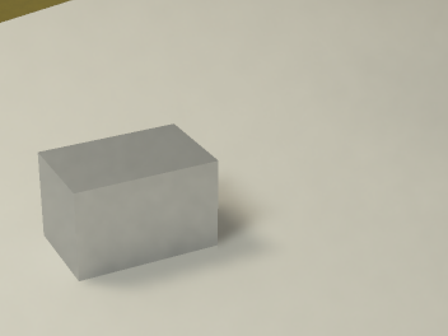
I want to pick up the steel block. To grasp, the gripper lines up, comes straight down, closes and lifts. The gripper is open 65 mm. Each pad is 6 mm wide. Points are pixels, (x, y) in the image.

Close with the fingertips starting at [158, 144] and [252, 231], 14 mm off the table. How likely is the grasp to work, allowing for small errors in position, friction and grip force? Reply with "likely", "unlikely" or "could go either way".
could go either way
